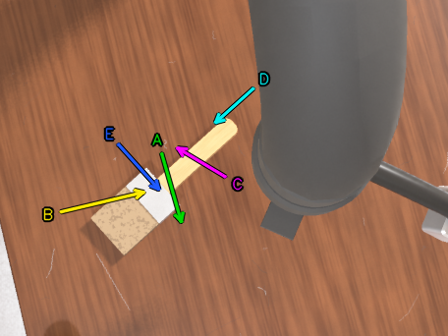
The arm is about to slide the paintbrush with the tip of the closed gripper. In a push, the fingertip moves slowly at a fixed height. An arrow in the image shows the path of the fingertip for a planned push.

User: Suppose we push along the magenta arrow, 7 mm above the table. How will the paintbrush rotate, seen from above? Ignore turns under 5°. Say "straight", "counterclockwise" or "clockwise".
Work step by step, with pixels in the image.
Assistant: The push goes from [225, 176] to [177, 148].
In the image, it goes mostly left.
The center of mass is at [159, 190].
The push's line passes above the center of mass.
Pushing left, above the center of mass, turns it counterclockwise.
Answer: counterclockwise
